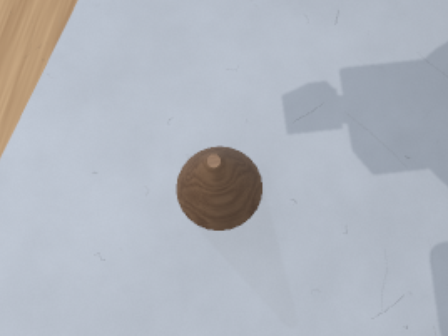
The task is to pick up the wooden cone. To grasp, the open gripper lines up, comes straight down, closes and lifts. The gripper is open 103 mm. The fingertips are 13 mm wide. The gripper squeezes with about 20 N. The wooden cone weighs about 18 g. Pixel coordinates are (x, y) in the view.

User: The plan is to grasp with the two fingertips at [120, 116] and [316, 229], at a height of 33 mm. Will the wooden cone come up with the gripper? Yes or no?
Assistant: Yes
